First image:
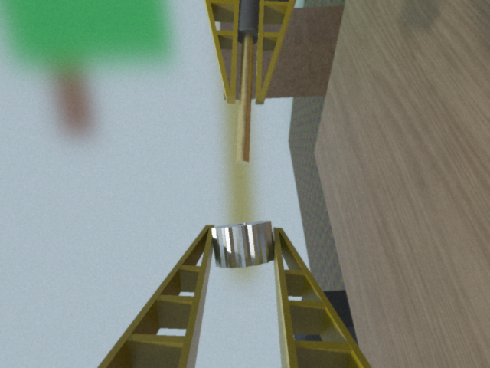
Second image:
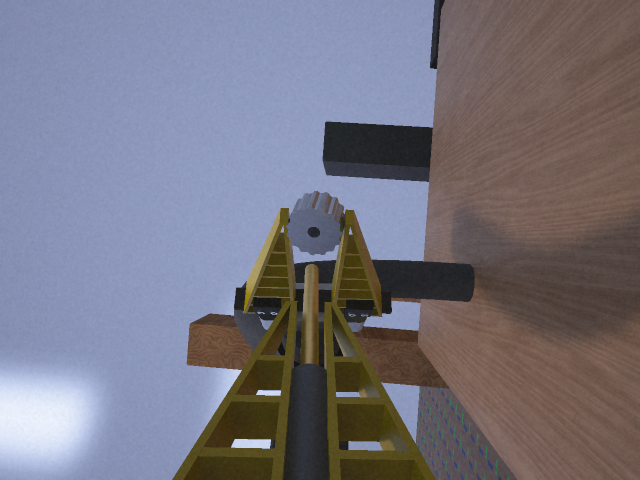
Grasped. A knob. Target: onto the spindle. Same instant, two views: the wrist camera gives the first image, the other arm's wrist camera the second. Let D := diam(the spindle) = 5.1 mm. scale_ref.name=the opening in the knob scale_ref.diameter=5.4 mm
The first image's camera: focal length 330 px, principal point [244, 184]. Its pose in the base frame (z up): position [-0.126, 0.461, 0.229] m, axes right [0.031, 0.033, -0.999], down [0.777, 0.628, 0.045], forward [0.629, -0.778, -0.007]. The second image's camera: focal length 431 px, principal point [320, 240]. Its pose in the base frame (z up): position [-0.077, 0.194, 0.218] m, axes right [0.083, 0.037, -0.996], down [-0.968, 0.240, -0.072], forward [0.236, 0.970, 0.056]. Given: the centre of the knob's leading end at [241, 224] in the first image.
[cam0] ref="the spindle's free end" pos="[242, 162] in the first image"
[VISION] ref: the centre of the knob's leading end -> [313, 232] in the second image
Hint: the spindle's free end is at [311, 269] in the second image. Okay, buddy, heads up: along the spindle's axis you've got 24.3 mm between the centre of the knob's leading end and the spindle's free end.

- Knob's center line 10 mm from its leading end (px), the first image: [244, 249]
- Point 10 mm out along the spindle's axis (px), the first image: [241, 187]
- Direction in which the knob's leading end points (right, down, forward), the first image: [-0.12, -0.99, 0.06]
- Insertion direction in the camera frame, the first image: [0.04, -0.98, 0.19]
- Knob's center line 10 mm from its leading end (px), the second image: [317, 220]
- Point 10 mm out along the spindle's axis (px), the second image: [312, 257]
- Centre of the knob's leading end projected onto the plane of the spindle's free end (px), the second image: [313, 260]
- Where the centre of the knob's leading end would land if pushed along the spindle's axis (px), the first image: [243, 165]
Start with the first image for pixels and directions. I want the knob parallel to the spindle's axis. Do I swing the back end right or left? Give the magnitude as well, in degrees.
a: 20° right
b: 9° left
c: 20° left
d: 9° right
b
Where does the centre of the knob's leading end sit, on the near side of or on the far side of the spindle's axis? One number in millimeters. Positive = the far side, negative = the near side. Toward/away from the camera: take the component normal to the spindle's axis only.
4
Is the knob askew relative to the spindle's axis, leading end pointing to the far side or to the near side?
Near side
